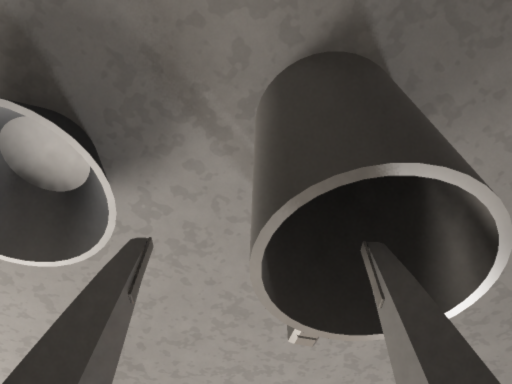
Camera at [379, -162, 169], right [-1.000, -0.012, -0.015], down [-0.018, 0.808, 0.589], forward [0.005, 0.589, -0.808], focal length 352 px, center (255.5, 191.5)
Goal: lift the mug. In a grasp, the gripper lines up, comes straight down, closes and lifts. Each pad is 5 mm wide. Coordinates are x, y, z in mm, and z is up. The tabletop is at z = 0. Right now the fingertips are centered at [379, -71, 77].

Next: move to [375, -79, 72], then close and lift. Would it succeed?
Yes

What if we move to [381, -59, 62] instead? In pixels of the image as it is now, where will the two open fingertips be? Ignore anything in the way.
[162, 236] and [344, 240]

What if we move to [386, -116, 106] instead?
[57, 186] and [398, 192]

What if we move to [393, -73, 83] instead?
[108, 250] and [327, 255]

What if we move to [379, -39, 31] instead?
[184, 224] and [330, 227]

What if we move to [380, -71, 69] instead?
[156, 227] and [355, 231]

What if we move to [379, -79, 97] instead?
[131, 268] and [381, 273]

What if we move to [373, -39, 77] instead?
[179, 297] and [361, 301]
